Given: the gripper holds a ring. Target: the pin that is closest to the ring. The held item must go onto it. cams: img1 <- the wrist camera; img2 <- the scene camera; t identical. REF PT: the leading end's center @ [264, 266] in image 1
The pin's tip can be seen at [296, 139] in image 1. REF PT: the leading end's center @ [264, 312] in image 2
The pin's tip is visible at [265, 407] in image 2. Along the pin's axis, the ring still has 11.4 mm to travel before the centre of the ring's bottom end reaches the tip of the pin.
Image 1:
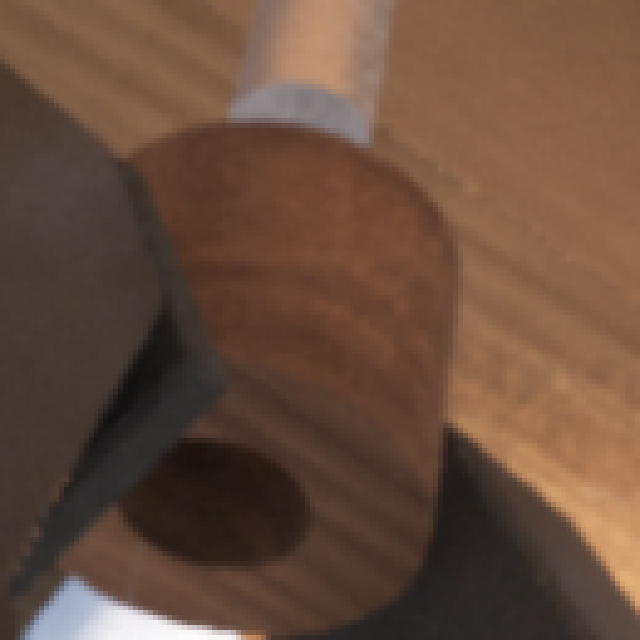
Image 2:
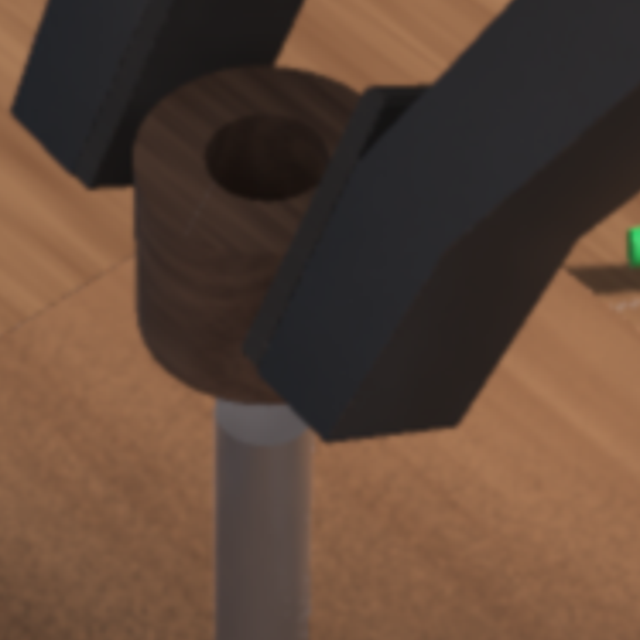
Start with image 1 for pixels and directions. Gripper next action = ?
It's lined up and straight, so guide it straight on.
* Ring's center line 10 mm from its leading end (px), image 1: [235, 395]
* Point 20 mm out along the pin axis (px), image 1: [244, 378]
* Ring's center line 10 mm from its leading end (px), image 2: [265, 225]
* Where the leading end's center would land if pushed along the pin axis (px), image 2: [263, 406]
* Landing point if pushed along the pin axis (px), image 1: [293, 137]
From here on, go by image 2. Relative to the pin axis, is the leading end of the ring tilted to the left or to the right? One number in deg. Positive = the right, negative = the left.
0.1
